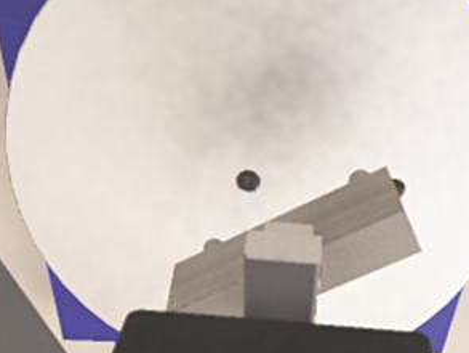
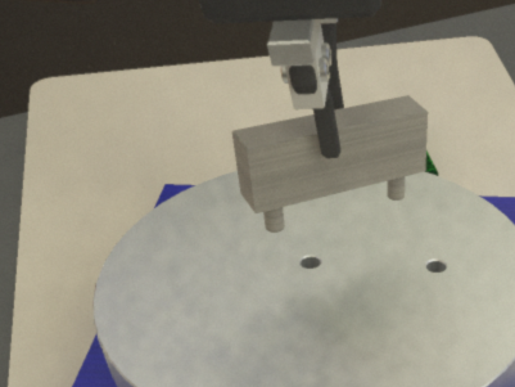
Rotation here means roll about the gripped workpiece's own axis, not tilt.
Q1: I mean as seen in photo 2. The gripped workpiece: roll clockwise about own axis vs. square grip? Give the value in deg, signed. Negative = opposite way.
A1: -29
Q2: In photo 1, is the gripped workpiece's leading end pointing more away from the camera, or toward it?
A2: away
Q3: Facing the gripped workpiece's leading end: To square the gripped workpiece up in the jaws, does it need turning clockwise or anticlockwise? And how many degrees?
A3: anticlockwise, 29 degrees
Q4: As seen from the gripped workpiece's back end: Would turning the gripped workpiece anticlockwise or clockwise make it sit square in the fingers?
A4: clockwise
